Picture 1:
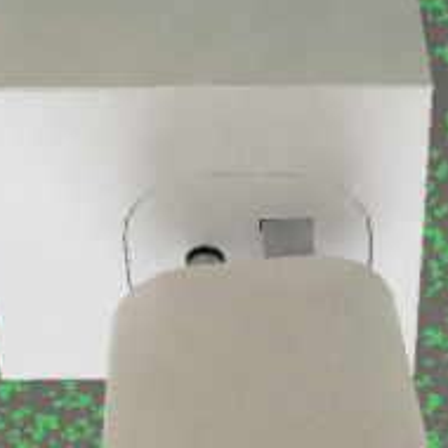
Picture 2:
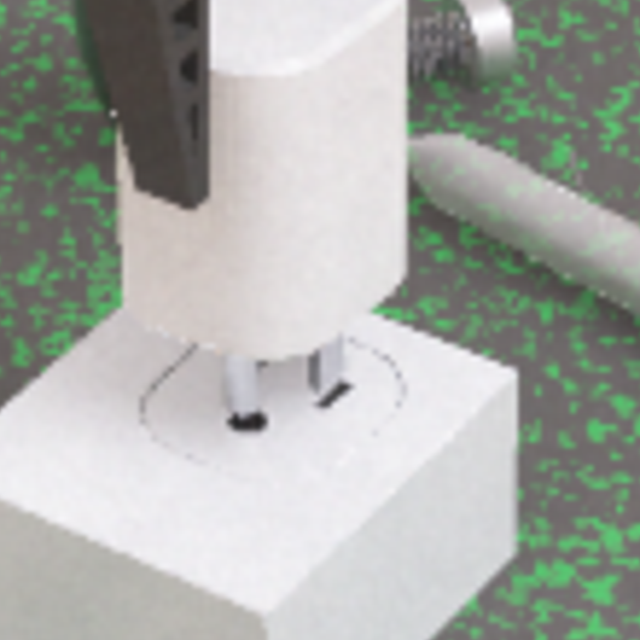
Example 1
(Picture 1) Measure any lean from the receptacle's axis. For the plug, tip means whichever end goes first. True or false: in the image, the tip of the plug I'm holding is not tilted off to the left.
False
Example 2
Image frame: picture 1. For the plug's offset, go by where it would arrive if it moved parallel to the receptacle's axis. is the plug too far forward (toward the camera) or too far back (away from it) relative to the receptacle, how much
too far forward, 1.0 mm
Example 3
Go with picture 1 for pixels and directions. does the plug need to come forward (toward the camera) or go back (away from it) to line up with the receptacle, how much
back, 1.0 mm
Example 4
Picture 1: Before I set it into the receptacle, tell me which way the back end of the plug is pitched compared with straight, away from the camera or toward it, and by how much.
Toward the camera by 4.2°
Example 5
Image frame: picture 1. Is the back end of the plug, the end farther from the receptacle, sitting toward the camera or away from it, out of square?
Toward the camera
